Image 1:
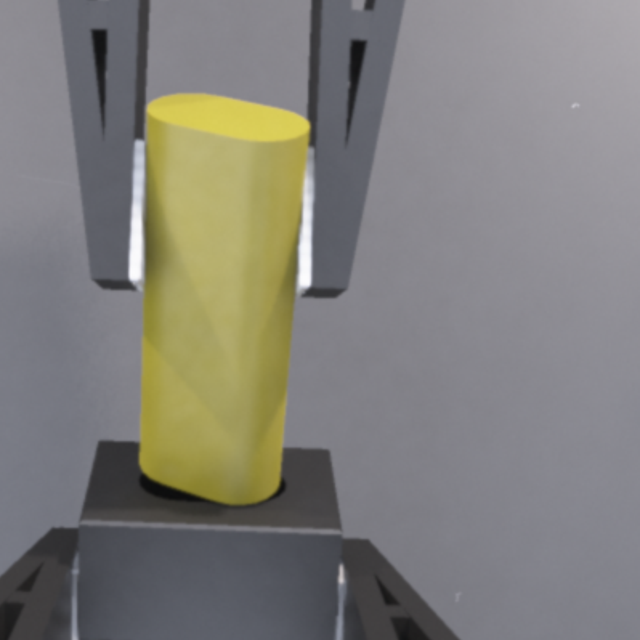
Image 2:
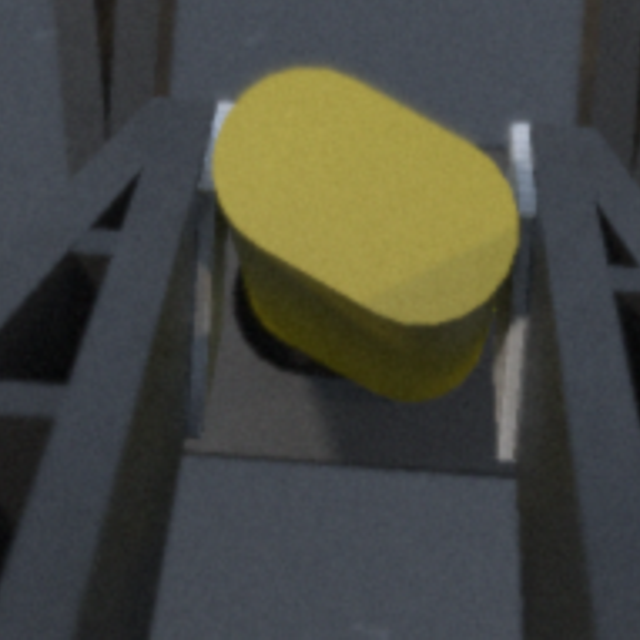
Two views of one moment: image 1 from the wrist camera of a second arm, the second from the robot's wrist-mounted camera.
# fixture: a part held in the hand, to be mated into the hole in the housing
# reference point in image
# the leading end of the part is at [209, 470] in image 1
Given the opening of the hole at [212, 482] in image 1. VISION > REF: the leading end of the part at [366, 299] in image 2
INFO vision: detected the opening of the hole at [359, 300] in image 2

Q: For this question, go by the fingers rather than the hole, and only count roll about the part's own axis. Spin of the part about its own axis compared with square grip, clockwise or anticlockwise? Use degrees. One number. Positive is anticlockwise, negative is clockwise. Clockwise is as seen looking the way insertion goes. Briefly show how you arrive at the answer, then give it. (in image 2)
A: Across its tip, its midline runs from [258, 237] to [475, 361]
Square in the fingers, that would run from [242, 290] to [490, 308]
So it's rolled about 26° clockwise
So: -26
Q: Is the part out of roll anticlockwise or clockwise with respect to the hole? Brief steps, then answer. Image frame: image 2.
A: Across its tip, its midline runs from [258, 237] to [475, 361]
Matched to the hole, that would run from [242, 290] to [490, 308]
So it's rolled about 26° clockwise
So: clockwise
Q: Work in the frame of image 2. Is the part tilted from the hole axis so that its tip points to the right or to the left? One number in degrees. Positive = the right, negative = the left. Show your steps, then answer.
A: Tip at [366, 299]
30 mm back along its center line: [365, 238]
If it were straight, that would be at [366, 312]
The difference has a component of 1.0 px to the left
At about 15.73 px/mm, that's 1.0 / 15.73 = 0.1 mm
Its tail end leans asin(0.1 / 30) = 0° that way
So: 0
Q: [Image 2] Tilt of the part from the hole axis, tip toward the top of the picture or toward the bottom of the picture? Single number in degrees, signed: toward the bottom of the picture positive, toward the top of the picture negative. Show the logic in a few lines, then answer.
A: Tip at [366, 299]
30 mm back along its center line: [365, 238]
If it were straight, that would be at [366, 312]
The difference has a component of 73.4 px toward the top of the picture
At about 15.96 px/mm, that's 73.4 / 15.96 = 4.6 mm
Its tail end leans asin(4.6 / 30) = 9° that way, so its tip points toward the bottom of the picture
So: 9
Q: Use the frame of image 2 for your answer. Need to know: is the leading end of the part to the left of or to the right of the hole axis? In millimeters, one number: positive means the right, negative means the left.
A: 0.5
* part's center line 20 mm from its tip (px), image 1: [216, 332]
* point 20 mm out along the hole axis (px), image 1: [218, 335]
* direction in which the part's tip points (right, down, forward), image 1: [-0.05, 0.86, 0.51]
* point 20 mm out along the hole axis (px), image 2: [358, 308]
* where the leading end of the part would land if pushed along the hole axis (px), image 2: [366, 298]
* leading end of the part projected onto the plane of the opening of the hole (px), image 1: [208, 482]
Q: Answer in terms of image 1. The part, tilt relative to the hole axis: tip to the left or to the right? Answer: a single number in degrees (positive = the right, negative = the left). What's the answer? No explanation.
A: -1
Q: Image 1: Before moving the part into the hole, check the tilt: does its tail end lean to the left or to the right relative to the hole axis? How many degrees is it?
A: right, 1 deg
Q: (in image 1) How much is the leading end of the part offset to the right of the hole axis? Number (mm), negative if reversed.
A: -0.5
